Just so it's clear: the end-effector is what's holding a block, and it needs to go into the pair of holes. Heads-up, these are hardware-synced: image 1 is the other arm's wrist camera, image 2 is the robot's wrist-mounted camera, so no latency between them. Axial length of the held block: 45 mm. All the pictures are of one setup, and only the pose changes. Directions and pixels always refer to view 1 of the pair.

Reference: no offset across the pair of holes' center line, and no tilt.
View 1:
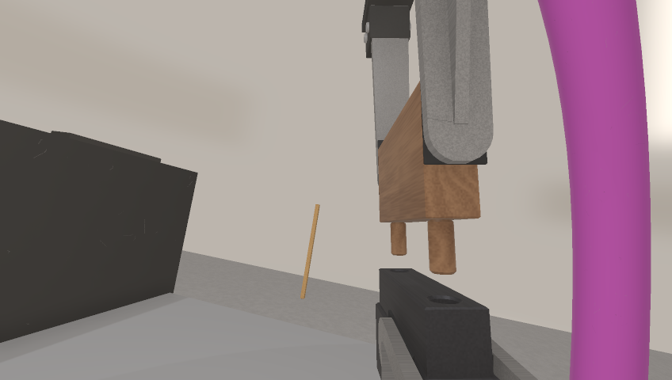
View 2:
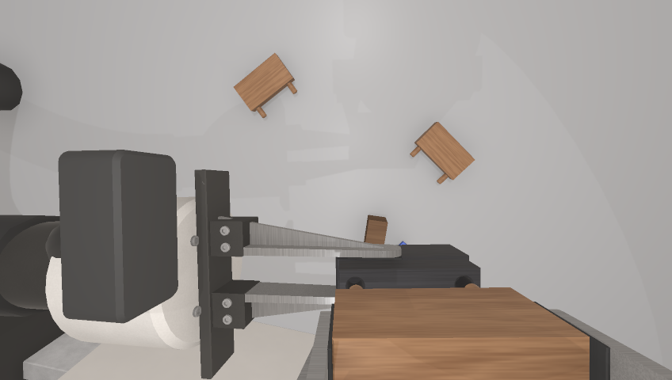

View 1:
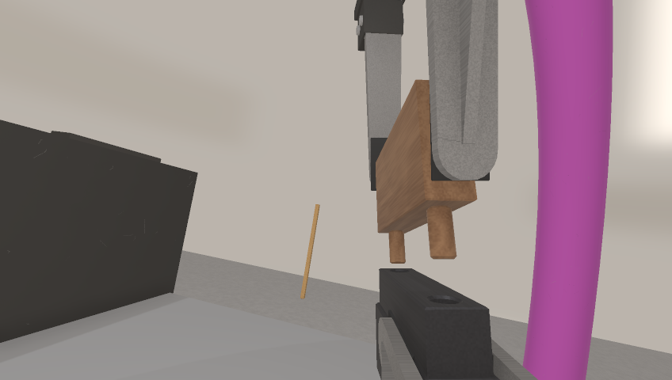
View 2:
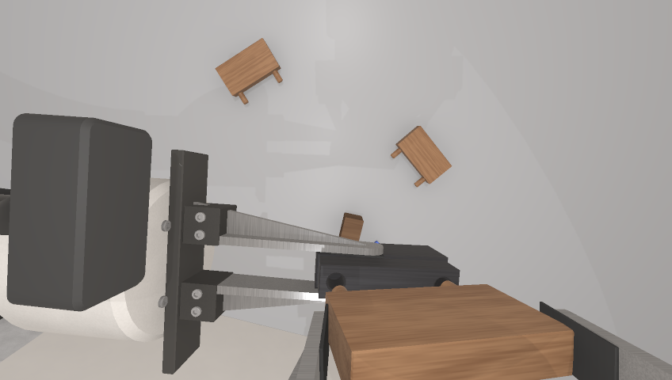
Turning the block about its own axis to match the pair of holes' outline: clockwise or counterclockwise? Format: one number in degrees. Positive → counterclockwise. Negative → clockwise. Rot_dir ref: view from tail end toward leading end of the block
-1.4
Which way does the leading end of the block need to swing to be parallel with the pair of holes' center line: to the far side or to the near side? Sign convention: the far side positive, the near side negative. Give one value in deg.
8.3
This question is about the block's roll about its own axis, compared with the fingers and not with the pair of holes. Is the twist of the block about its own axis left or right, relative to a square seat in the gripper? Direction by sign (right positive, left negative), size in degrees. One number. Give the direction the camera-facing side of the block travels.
-3.4
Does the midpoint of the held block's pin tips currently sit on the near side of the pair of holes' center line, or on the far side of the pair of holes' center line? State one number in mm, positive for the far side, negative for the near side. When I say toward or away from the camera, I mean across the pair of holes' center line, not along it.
0.2
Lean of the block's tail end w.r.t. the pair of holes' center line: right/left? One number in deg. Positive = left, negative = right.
1.8
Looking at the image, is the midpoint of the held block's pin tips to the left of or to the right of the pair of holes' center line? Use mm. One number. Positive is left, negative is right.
0.1
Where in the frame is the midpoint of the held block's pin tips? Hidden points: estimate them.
(415, 261)
